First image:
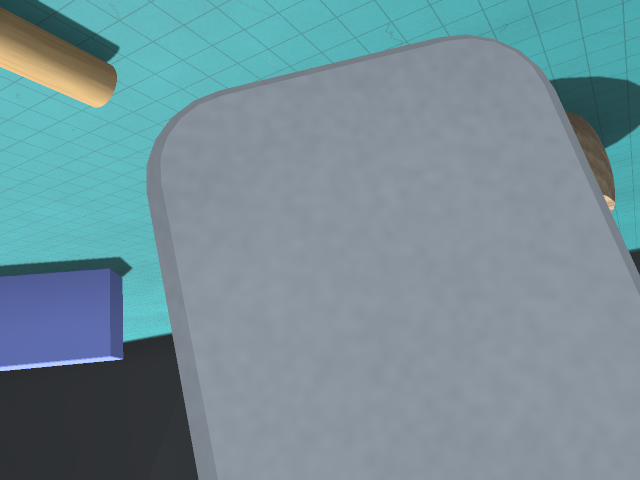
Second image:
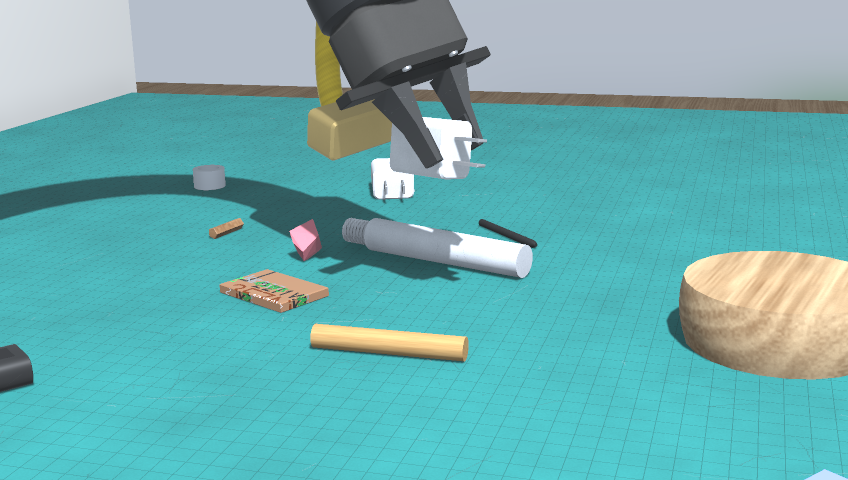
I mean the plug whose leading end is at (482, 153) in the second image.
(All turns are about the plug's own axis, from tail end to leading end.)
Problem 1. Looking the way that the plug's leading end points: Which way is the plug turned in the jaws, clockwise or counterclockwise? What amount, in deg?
16° counterclockwise
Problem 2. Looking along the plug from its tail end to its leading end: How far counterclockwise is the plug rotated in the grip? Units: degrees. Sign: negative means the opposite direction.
+16
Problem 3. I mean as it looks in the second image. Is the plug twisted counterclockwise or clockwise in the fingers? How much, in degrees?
16° clockwise
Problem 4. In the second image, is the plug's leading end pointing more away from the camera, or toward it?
toward
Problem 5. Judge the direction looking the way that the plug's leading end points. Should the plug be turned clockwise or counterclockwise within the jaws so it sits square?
clockwise
